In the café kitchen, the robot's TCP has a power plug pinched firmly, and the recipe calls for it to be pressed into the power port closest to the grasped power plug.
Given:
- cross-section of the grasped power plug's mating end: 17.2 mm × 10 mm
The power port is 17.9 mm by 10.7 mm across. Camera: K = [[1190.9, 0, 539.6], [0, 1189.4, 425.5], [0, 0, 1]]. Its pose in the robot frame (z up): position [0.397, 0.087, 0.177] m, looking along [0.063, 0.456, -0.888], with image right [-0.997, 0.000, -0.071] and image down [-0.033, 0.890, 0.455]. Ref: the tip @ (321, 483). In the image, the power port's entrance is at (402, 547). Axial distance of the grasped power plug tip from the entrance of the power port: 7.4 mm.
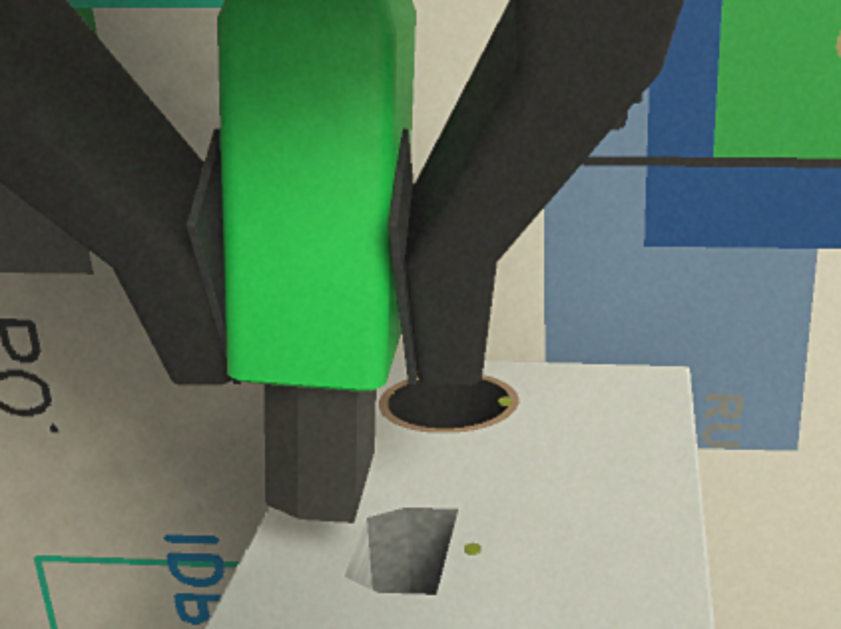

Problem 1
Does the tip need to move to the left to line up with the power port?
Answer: no
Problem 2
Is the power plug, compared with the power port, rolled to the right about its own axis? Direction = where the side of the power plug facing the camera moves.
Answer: yes
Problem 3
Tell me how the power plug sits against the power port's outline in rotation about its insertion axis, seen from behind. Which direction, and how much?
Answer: Counterclockwise, 4 degrees
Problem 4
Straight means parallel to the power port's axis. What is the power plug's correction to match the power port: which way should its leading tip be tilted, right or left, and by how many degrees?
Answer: Right, 5 degrees
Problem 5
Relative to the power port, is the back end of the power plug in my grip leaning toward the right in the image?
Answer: Yes
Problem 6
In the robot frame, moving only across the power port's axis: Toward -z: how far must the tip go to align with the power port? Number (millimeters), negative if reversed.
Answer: -1
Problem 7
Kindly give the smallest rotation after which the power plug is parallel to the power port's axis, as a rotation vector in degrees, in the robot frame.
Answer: [-3, 0, 5]
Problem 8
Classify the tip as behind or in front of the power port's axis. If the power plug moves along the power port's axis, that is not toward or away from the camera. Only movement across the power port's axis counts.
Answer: behind
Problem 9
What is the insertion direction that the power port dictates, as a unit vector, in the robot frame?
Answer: [0.00, 1.00, 0.00]
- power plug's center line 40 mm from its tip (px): (323, 126)
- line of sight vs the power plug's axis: 62°
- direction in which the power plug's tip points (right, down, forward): [-0.08, 0.90, 0.42]
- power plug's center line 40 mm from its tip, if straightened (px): (286, 128)
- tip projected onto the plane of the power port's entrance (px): (326, 539)
